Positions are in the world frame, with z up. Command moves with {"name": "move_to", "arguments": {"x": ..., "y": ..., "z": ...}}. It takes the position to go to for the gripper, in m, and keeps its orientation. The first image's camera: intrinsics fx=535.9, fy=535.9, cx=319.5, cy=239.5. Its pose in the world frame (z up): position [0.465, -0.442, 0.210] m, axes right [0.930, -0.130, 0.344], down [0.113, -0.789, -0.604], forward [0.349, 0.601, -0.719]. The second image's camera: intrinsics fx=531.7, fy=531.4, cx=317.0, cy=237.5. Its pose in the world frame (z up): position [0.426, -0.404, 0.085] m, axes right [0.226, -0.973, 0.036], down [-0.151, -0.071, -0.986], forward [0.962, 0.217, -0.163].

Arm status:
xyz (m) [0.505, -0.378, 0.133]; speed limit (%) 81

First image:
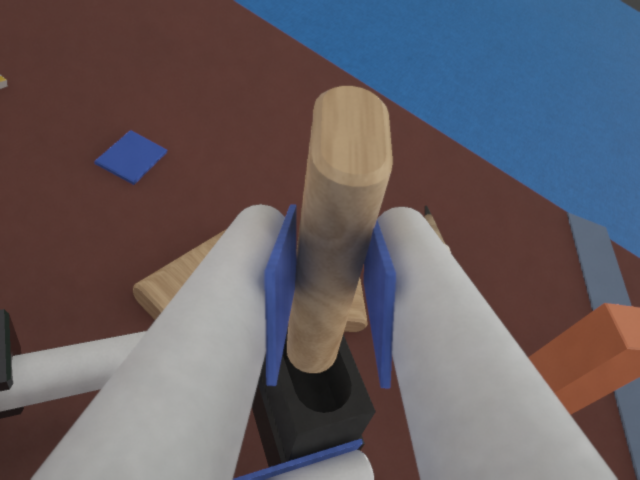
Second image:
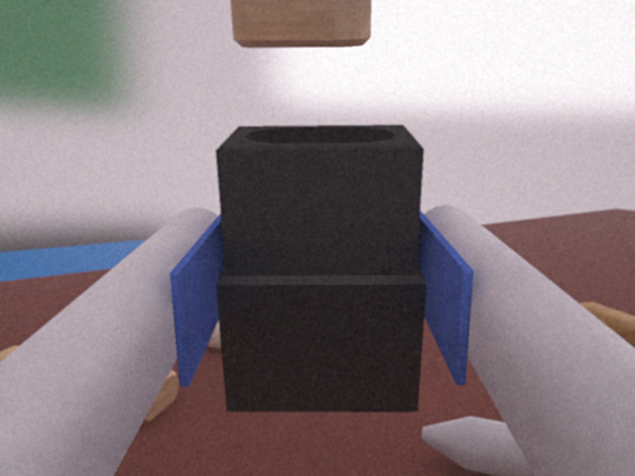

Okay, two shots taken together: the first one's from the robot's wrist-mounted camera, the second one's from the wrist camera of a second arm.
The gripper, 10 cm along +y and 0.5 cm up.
{"name": "move_to", "arguments": {"x": 0.505, "y": -0.278, "z": 0.138}}
